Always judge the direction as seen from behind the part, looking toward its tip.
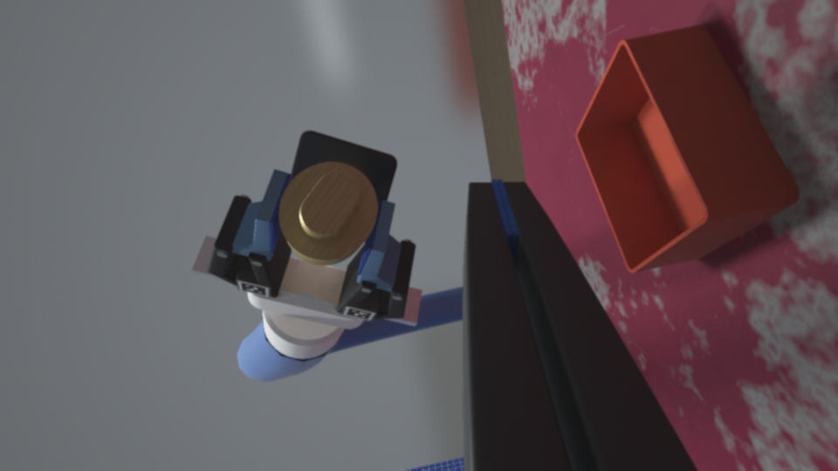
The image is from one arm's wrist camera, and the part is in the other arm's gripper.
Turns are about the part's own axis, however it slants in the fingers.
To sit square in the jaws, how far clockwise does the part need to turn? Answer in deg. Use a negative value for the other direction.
19.9
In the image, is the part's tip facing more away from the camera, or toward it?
Toward
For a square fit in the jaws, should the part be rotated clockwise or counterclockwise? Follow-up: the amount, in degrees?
19.9° clockwise
